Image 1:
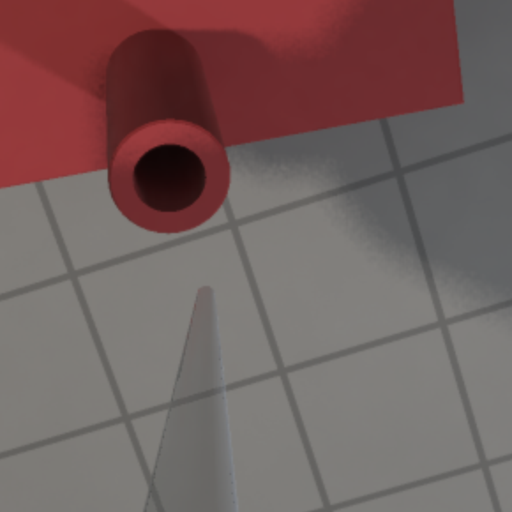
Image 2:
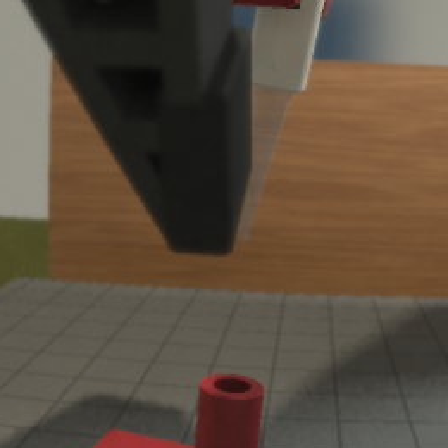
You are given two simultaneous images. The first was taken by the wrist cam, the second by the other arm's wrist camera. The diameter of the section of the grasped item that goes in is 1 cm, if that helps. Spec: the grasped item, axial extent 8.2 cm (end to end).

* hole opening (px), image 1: (169, 178)
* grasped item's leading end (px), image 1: (206, 293)
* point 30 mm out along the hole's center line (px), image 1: (182, 268)
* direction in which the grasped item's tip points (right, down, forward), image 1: [0.12, -0.48, 0.87]
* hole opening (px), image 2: (232, 385)
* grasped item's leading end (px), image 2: (242, 240)
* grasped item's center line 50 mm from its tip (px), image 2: (280, 55)
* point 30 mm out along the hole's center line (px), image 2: (241, 280)
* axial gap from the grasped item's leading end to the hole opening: 40 mm
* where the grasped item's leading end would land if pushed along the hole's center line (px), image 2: (229, 381)
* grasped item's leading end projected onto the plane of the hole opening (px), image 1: (183, 166)
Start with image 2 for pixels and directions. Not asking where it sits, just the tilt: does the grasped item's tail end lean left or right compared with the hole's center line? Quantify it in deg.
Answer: right, 5.2°
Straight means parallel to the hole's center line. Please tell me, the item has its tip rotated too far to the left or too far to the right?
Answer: Too far to the left.
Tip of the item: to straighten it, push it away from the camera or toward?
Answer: Toward
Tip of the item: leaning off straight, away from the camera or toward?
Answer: Away
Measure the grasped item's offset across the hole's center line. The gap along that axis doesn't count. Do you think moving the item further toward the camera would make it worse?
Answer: No
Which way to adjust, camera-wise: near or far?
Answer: Near.
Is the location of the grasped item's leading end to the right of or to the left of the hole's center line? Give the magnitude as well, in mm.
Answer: left, 1 mm
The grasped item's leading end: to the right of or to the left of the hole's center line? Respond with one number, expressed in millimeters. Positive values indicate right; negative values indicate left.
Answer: -1
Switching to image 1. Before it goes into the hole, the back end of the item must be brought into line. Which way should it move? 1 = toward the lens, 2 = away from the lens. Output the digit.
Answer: 1
